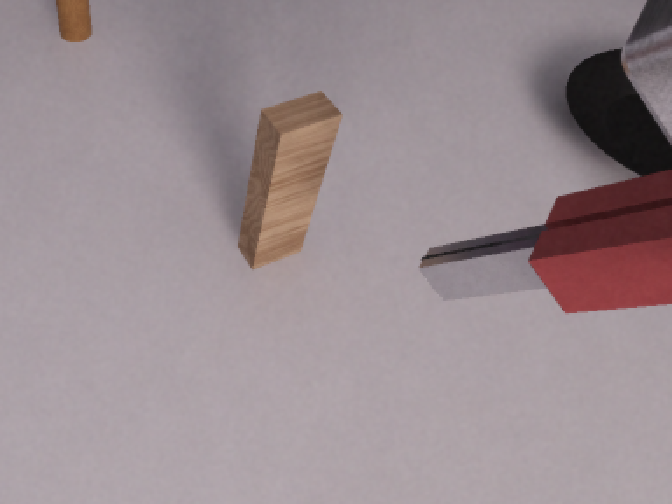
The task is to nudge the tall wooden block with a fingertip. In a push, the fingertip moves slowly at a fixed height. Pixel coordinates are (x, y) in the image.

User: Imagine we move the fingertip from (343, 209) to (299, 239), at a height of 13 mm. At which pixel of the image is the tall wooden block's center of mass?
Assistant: (283, 189)

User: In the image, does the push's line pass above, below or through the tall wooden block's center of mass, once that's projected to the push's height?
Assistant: Below it

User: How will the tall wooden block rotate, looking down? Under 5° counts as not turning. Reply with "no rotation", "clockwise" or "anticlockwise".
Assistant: clockwise
